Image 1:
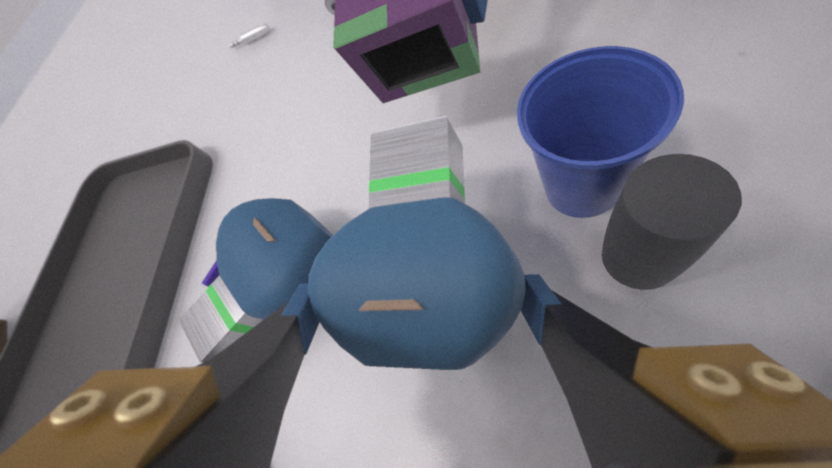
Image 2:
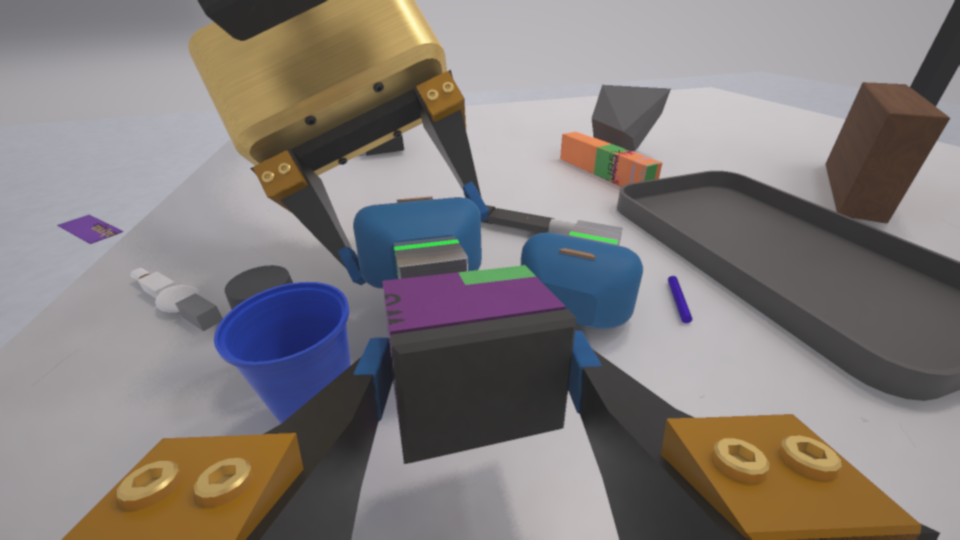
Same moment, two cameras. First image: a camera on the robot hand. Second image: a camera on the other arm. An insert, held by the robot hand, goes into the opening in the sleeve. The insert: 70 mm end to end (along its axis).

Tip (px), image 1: x=417, y=136
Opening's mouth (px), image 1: x=410, y=61
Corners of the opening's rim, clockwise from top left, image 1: x=362, y=56, x=437, y=26, x=456, y=66, x=389, y=89
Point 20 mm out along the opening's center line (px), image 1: x=412, y=111
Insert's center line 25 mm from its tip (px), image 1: x=418, y=210
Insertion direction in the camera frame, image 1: [-0.03, -0.96, 0.26]
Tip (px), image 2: x=435, y=283
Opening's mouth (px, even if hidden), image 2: x=457, y=322
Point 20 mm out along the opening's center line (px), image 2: x=444, y=293
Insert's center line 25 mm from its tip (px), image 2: x=426, y=258
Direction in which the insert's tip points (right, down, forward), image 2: [0.25, 0.38, -0.89]
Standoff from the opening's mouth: 29.5 mm
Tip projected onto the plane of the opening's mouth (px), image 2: x=452, y=324
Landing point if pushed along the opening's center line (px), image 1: x=415, y=61

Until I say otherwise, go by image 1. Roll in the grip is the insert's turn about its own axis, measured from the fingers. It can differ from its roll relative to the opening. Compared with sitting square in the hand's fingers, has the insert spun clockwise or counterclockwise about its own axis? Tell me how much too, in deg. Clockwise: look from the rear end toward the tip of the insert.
22° counterclockwise

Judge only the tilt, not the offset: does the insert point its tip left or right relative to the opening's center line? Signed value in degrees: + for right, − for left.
1

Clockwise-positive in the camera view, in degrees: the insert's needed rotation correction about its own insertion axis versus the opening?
-2°

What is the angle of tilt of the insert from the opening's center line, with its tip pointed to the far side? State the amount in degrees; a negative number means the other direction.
-1

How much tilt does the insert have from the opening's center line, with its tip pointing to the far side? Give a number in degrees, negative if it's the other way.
-1

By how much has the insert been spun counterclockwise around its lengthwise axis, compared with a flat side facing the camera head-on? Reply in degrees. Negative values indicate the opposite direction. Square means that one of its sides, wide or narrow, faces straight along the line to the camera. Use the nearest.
22

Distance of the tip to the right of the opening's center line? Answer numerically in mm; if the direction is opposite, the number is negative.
1.6

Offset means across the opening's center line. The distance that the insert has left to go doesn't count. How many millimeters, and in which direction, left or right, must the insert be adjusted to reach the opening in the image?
1.6 mm, left
